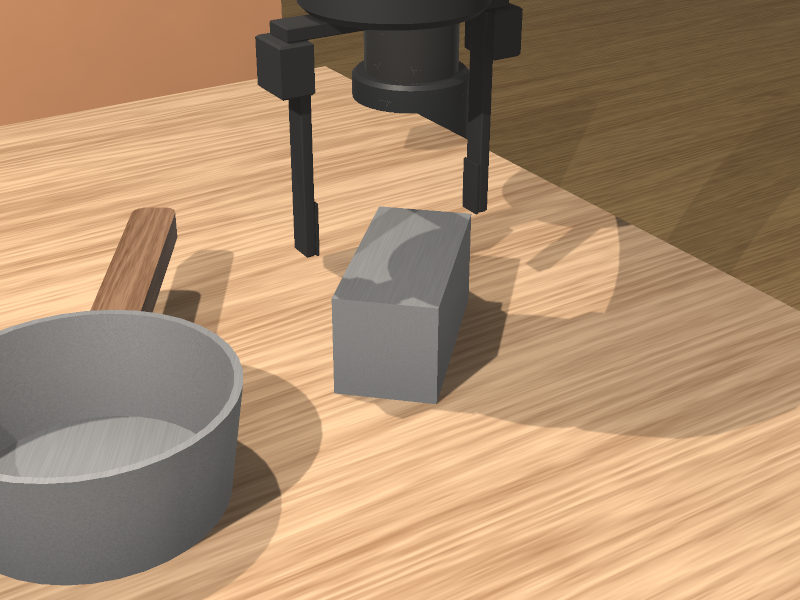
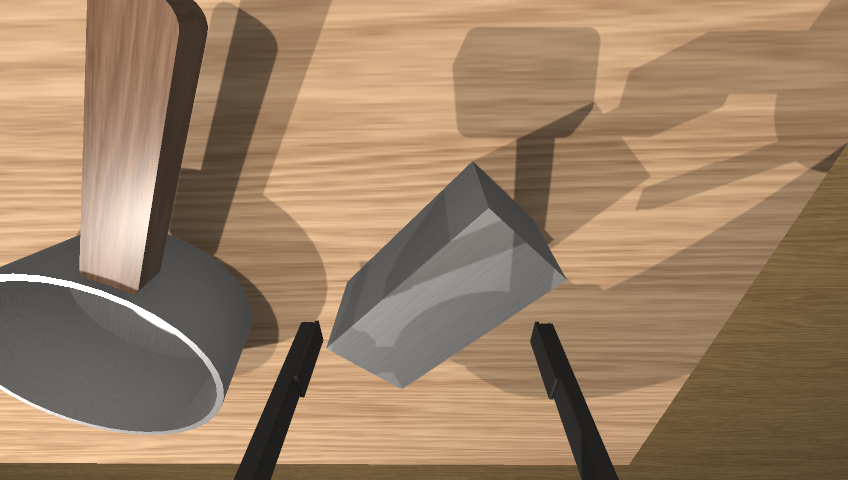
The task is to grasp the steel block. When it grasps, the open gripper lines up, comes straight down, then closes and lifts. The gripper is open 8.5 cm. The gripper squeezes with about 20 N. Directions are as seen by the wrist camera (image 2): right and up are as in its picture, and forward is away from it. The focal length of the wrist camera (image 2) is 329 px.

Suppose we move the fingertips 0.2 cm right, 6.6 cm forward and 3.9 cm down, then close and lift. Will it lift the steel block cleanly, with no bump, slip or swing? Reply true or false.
false

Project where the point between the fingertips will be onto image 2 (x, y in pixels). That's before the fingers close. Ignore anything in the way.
(428, 365)

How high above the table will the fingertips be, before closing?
2.6 cm
